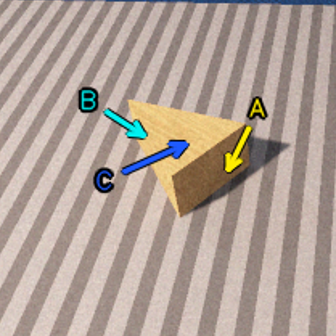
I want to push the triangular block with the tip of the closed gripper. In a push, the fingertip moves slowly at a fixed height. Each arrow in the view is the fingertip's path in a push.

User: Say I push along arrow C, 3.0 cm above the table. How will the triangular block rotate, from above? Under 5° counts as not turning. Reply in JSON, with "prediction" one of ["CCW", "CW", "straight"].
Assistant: {"prediction": "CCW"}
